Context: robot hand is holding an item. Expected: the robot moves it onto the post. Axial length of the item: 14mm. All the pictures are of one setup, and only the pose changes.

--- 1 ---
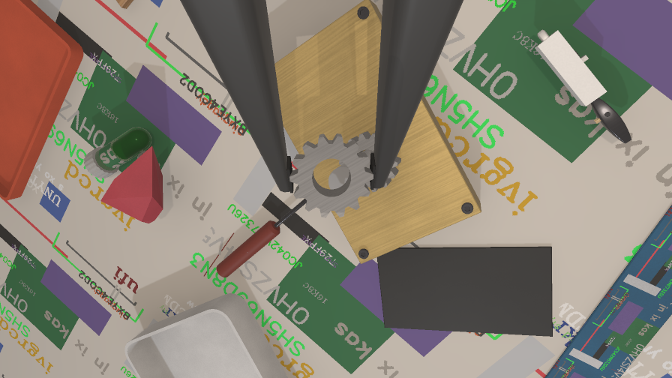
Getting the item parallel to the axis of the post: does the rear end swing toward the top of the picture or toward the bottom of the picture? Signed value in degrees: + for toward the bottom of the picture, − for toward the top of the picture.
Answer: 2

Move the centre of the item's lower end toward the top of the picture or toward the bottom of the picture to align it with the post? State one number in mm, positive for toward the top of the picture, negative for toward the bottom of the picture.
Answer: -5.8

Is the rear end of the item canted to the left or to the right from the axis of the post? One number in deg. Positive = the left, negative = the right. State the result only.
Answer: -18

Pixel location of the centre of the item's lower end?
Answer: (331, 171)

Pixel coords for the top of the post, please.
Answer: (343, 182)

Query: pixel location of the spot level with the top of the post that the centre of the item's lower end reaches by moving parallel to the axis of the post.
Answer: (335, 168)

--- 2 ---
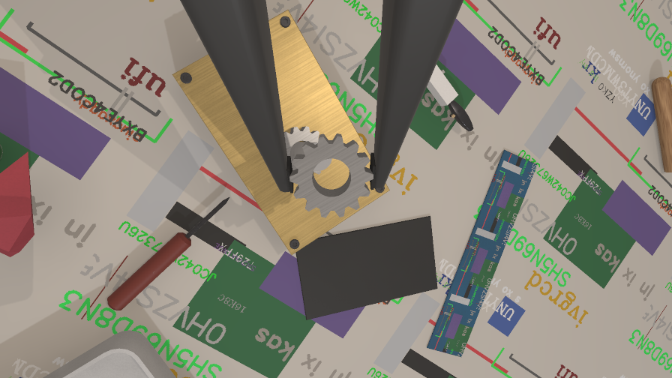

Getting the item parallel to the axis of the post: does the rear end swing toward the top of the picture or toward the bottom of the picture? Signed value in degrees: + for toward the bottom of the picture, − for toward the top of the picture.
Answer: -5

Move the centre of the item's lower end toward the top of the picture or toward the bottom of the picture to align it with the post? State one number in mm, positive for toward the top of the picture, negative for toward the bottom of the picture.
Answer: 4.9

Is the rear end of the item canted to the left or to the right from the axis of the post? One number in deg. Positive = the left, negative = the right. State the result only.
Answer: 13

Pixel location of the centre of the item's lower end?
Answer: (331, 171)

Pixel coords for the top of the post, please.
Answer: (318, 156)

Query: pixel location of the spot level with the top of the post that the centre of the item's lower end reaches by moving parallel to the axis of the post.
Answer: (317, 167)

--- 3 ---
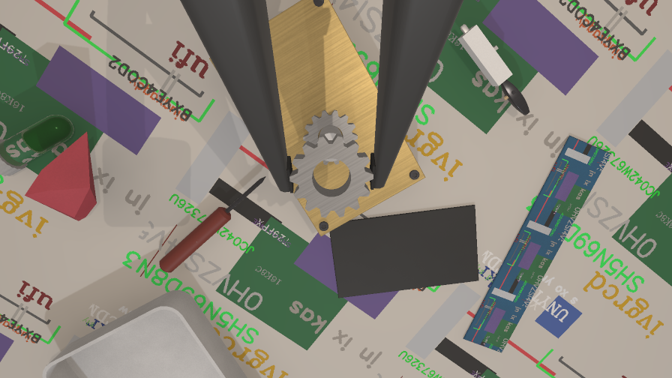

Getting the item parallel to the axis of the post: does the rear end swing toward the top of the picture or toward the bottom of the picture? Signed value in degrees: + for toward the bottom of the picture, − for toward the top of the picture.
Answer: 0

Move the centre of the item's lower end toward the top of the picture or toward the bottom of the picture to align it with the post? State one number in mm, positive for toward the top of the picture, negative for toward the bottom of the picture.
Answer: 7.1

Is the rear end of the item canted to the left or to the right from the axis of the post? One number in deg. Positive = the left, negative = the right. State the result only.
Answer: 0

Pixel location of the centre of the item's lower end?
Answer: (331, 171)

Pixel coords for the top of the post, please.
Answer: (331, 147)

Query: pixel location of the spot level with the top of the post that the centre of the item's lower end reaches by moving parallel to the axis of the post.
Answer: (331, 162)

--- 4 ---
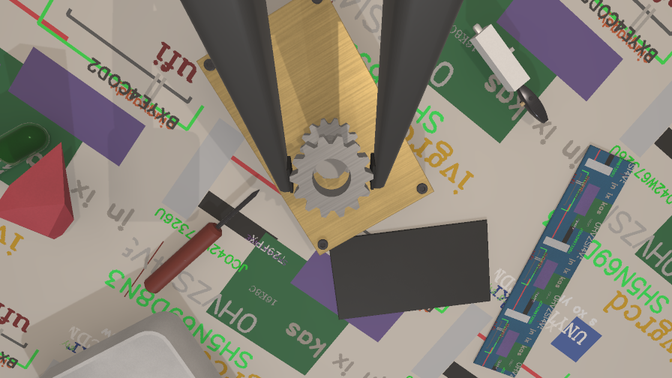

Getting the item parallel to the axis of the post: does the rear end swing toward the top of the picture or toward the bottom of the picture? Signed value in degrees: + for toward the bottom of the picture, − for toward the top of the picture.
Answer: 0

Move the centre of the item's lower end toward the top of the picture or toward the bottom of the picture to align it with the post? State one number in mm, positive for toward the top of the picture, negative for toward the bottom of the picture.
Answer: 3.5

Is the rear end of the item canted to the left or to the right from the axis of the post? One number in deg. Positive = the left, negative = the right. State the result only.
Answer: 0

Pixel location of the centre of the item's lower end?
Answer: (331, 171)

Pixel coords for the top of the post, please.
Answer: (330, 162)

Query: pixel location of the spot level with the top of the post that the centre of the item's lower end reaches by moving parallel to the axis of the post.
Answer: (331, 170)

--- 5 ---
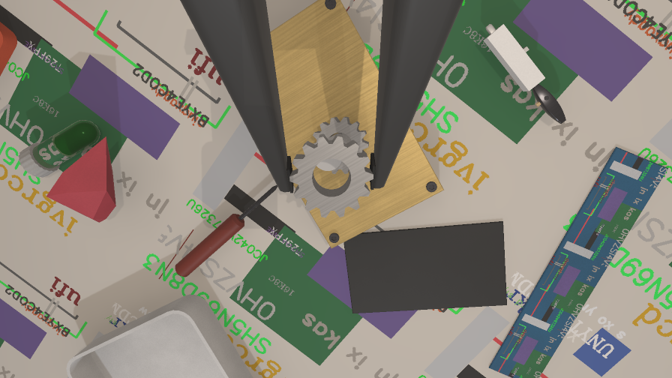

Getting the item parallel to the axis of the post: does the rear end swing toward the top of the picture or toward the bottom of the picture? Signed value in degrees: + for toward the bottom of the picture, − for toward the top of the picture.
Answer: -1

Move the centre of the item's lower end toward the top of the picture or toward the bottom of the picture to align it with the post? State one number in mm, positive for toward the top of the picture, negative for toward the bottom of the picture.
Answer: 4.9

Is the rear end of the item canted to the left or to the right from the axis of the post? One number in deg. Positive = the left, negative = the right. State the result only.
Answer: -8

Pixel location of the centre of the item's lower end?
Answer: (331, 171)

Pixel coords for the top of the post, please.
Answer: (327, 156)

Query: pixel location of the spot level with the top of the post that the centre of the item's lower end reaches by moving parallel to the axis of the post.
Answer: (335, 167)

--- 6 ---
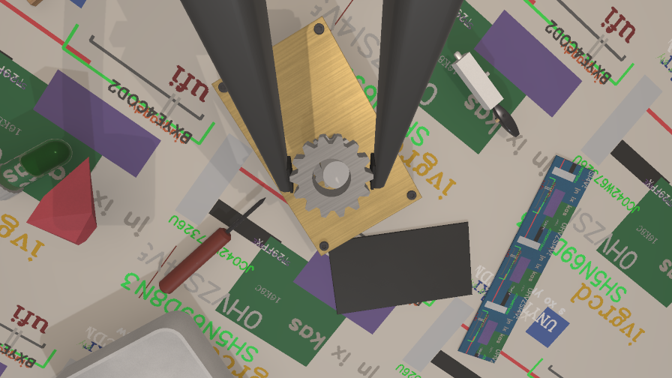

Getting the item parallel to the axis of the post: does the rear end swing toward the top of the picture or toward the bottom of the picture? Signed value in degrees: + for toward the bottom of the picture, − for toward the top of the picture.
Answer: -1

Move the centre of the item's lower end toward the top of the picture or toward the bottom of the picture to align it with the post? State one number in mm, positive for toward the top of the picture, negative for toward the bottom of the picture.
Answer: -6.5

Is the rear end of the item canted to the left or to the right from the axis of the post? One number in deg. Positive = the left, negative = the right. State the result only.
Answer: 3

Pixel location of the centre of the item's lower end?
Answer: (331, 171)

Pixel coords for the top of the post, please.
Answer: (336, 174)

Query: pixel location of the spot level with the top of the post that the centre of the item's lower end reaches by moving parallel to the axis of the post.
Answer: (328, 161)

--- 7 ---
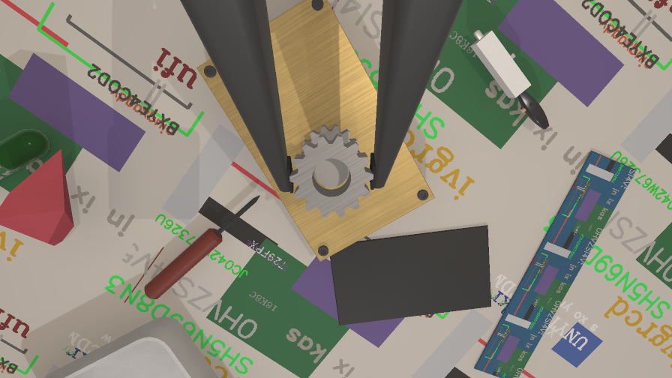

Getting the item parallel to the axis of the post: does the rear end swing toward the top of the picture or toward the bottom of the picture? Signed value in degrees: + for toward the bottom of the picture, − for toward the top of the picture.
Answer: 0

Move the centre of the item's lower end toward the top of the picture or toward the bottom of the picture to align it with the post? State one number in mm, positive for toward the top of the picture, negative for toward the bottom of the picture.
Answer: 0.0

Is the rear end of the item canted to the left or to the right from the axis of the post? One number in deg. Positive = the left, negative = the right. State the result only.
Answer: 0

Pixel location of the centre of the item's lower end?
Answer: (331, 171)

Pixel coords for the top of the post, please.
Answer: (331, 171)

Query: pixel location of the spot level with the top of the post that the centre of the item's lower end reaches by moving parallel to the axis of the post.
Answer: (331, 171)

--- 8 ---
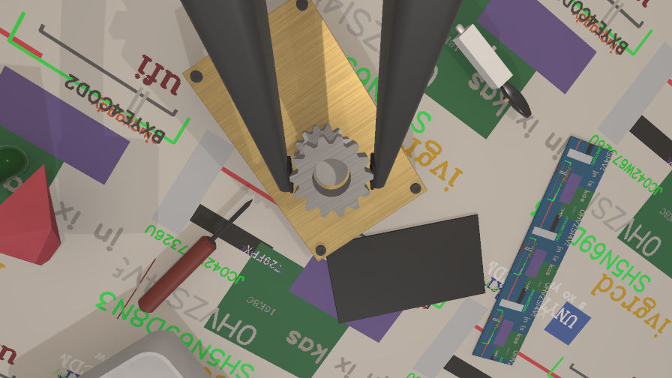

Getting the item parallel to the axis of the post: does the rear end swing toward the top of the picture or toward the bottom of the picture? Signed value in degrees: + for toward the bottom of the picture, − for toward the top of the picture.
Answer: 0

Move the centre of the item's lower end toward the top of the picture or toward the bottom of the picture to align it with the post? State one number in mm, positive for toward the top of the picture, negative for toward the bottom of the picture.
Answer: 0.5

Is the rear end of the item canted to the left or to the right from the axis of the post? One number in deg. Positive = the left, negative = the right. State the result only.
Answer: 4

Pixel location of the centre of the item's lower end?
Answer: (331, 171)

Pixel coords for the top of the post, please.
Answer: (331, 170)

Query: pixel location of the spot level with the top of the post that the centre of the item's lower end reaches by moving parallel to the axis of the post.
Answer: (331, 171)
